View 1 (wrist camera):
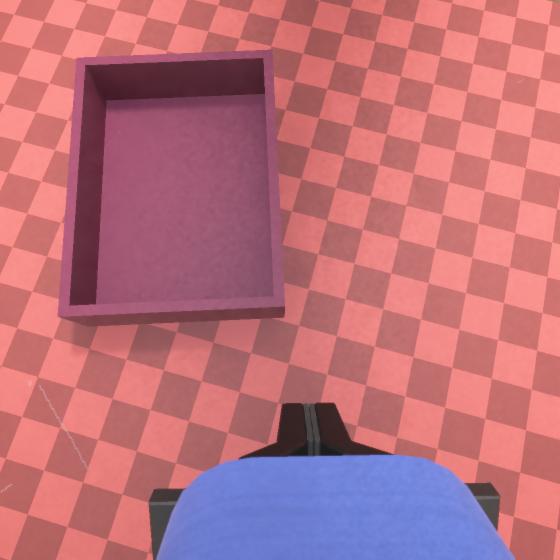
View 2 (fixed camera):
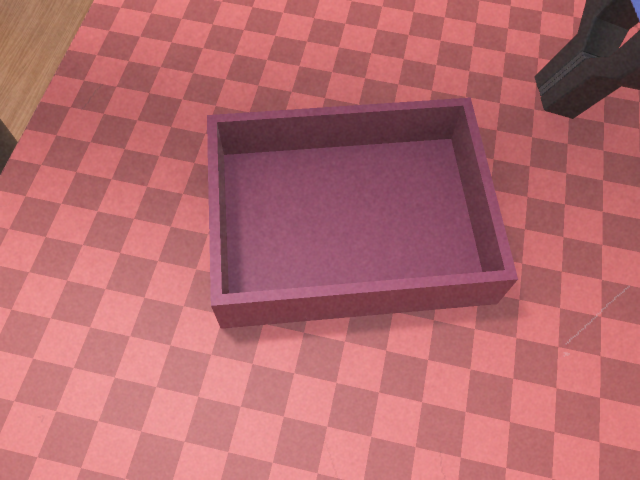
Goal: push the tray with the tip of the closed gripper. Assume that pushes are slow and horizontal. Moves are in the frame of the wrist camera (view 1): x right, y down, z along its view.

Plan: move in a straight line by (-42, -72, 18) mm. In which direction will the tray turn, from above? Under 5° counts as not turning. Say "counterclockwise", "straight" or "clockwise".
straight

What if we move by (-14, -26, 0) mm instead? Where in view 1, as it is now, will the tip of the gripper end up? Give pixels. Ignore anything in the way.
(270, 356)

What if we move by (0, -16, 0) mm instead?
(308, 382)
